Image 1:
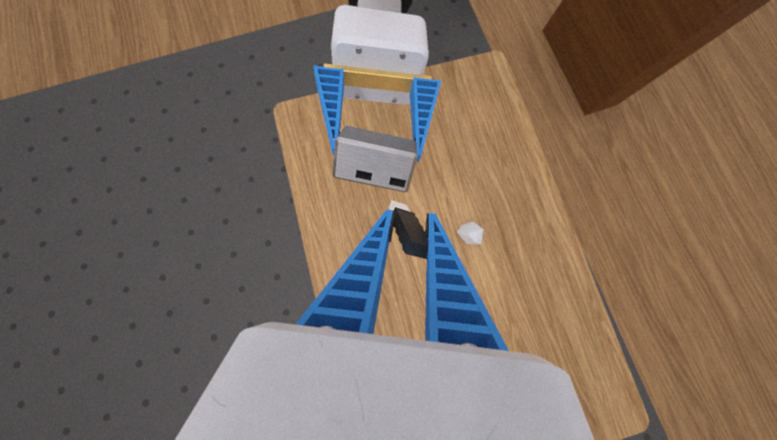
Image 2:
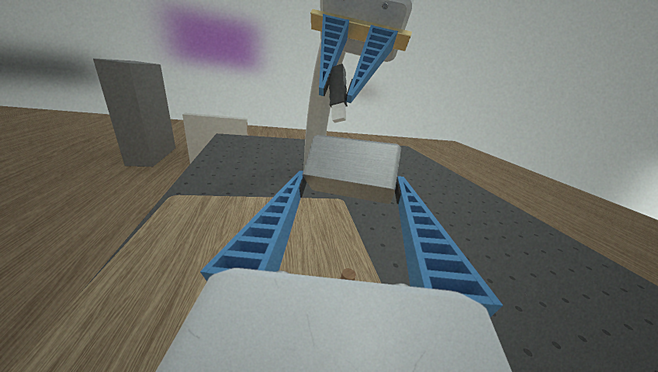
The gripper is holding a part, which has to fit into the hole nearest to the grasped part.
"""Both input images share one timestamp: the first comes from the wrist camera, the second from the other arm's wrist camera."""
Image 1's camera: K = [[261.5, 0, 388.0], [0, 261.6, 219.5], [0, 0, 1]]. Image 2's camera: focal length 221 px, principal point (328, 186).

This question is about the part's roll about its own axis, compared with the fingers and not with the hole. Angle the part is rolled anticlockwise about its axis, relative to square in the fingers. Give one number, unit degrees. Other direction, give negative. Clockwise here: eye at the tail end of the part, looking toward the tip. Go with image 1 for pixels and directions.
-21.9

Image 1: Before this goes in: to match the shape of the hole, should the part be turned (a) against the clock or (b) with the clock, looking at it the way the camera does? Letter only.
a

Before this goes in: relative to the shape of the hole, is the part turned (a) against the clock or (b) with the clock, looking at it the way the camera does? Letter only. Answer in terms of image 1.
b

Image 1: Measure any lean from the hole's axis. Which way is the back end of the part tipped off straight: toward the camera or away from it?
The back end is tipped toward the camera.

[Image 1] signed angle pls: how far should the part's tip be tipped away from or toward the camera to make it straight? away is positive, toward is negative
-5.4°

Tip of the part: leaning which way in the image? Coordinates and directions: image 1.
Left

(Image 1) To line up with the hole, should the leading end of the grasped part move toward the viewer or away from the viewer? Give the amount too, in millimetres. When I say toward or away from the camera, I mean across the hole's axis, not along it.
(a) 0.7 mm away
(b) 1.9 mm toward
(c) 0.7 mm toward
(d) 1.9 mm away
b

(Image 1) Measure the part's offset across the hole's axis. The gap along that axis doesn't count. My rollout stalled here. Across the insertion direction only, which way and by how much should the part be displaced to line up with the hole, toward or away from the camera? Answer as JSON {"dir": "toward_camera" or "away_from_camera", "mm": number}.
{"dir": "toward_camera", "mm": 1.9}

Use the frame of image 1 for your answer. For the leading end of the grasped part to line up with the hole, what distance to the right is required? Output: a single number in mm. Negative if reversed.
-1.2

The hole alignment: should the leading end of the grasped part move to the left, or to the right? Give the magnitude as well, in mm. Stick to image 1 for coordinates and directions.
Left, 1.2 mm
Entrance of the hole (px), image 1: (397, 182)
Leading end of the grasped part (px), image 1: (397, 205)
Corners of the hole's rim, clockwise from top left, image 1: (390, 176), (406, 180), (404, 187), (388, 184)
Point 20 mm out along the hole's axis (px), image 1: (396, 196)
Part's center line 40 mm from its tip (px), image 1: (416, 243)
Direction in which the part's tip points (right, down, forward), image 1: [-0.19, -0.49, 0.85]
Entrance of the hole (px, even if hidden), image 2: (332, 151)
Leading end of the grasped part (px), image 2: (339, 120)
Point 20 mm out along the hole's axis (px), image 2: (338, 127)
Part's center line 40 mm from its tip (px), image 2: (337, 74)
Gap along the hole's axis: 27.1 mm
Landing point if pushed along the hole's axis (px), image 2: (330, 152)
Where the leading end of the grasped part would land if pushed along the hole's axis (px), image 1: (398, 185)
